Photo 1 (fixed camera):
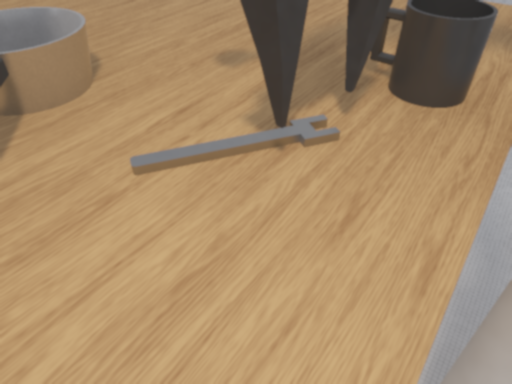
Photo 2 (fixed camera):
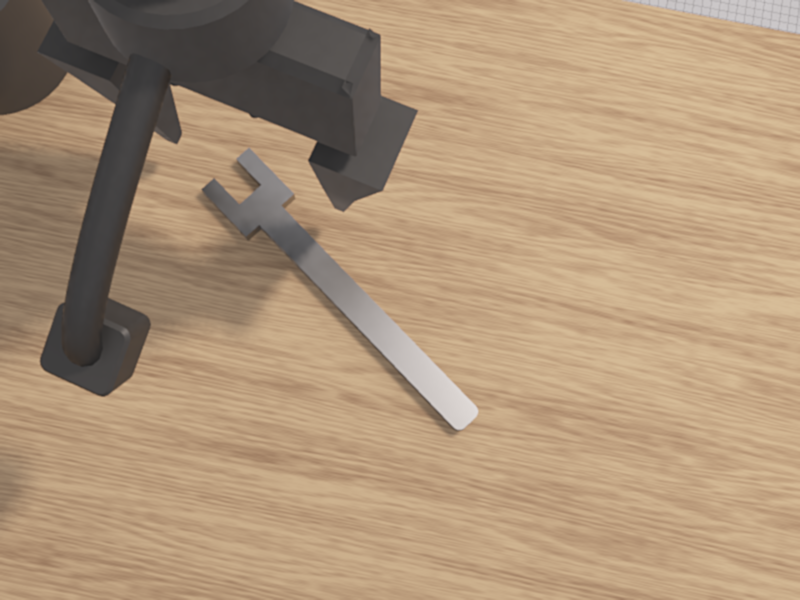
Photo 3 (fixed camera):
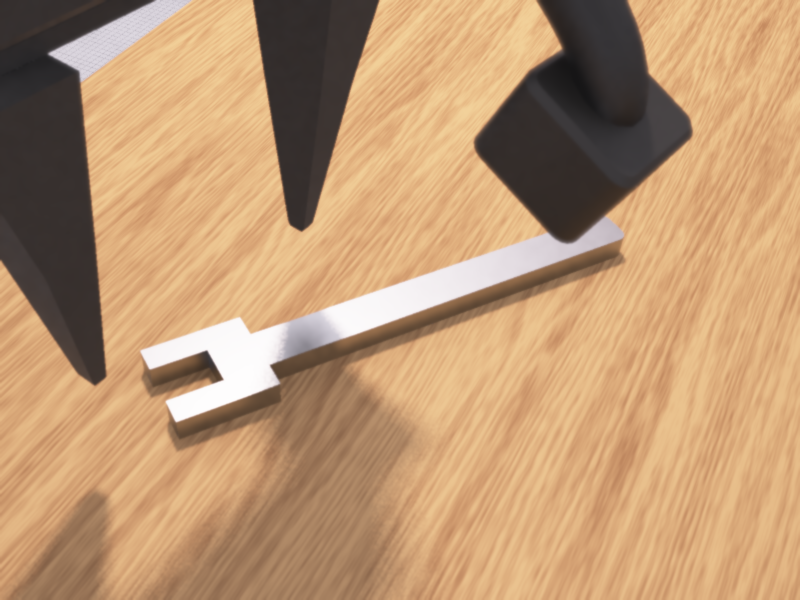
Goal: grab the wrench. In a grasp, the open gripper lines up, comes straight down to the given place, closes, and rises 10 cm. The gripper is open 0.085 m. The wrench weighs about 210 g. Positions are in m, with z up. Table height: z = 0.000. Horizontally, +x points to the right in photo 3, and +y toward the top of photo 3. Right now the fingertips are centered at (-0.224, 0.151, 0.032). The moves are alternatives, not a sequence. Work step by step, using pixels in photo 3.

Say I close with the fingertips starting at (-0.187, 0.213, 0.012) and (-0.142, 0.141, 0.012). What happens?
Open fingertips: (334, 222) and (462, 372)
Their height above the table: 0.012 m
Way in: clear.
Between the pads: nothing. They close 0.003 m short of it.
Answer: The fingers miss it, and close on air.

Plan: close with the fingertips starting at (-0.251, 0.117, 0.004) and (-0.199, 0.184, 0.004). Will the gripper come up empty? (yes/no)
Open fingertips: (109, 437) and (294, 290)
Their height above the table: 0.004 m
Way in: clear.
The fingers overlap it by 0.005 m from their tips.
Width at the pads: 0.027 m
Once gripped, the pads press on it about 15° from head-on.
Weight: about 210 g
Center of mass: (386, 314), 0.058 m horizontally from the middle of where it's gripped
The pads can hold that.
Answer: no
